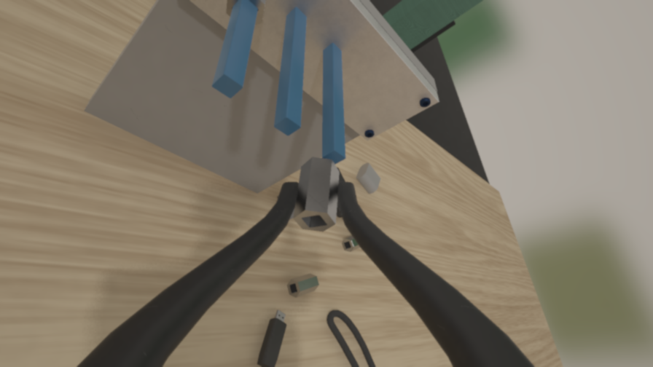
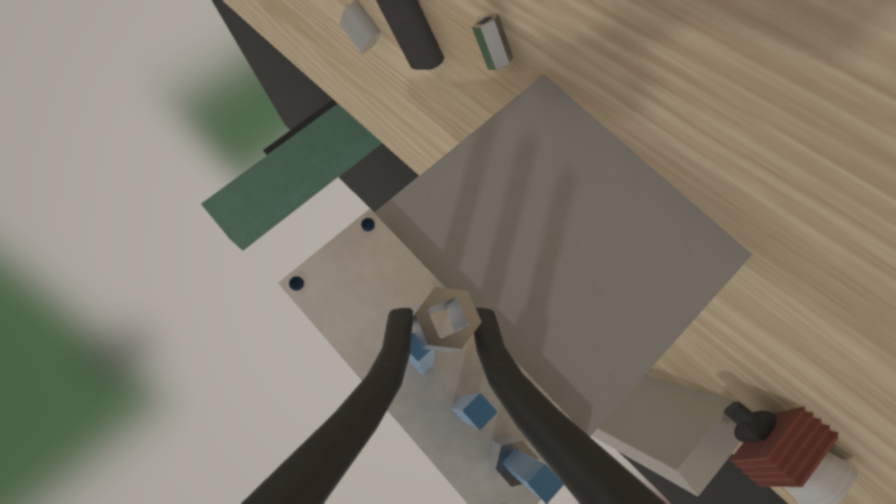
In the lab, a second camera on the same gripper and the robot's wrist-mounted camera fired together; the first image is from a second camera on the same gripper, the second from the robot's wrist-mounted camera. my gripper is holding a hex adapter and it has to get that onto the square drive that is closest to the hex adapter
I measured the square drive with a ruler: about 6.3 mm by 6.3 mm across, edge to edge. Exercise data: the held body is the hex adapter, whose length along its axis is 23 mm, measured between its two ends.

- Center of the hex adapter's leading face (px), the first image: [320, 168]
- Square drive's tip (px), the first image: [333, 158]
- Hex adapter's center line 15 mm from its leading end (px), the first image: [316, 202]
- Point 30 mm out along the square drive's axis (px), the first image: [335, 234]
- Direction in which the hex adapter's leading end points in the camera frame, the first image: [0.07, -0.79, 0.60]
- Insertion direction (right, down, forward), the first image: [0.00, -0.84, 0.54]
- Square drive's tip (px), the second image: [419, 344]
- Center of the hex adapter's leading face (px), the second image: [438, 326]
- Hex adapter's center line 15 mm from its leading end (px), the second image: [444, 320]
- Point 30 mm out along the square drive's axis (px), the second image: [415, 326]
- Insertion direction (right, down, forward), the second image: [-0.04, 0.30, 0.95]
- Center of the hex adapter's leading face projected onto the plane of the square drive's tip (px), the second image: [438, 327]
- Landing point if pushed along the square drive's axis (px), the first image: [320, 165]
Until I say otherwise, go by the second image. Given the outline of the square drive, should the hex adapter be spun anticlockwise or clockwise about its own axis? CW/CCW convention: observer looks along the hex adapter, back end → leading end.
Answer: Anticlockwise
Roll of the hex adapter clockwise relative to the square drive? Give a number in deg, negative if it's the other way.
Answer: 20
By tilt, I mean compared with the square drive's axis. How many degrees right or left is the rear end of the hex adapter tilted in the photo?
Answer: 4° right.
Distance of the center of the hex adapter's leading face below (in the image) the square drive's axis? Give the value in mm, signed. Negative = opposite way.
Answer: -4
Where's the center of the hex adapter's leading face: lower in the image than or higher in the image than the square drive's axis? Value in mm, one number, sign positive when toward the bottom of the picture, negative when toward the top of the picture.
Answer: -4
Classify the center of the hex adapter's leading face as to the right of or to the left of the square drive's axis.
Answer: Right
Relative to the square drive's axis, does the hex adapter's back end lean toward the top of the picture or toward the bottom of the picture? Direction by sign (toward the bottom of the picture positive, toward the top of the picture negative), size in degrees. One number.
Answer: 4
